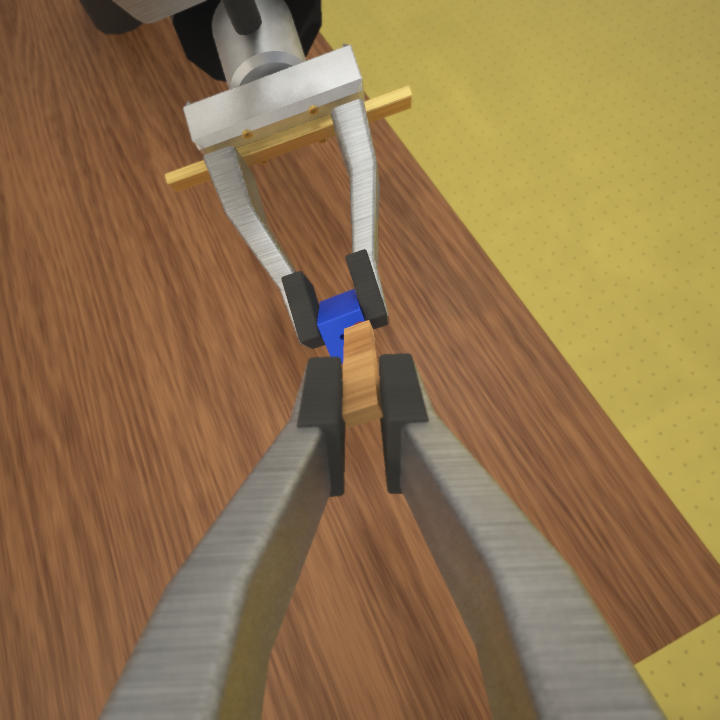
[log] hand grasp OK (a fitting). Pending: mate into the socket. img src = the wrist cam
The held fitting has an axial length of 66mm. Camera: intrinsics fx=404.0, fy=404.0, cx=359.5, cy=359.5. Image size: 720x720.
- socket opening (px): (345, 335)
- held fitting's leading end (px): (358, 323)
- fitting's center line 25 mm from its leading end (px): (359, 350)
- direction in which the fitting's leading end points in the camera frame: [-0.02, -0.49, 0.87]
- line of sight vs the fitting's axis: 24°
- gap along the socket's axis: 2.2 mm
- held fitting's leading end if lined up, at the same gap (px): (345, 337)
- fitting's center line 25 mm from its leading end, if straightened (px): (362, 341)
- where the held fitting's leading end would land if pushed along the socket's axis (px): (358, 322)
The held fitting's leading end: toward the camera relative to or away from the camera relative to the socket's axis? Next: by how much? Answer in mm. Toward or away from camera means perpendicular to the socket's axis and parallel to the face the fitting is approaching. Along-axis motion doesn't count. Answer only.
toward, 5.3 mm
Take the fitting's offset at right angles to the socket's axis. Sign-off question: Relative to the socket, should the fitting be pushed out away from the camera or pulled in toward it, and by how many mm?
Out away from the camera, 5.3 mm
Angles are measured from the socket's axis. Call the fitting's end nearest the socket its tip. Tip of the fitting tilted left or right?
Right
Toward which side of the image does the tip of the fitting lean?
Right
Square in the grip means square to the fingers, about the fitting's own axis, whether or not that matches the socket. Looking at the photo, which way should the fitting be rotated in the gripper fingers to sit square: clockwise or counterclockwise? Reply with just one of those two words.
clockwise
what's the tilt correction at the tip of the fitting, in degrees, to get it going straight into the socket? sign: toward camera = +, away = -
-8°
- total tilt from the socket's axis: 9°
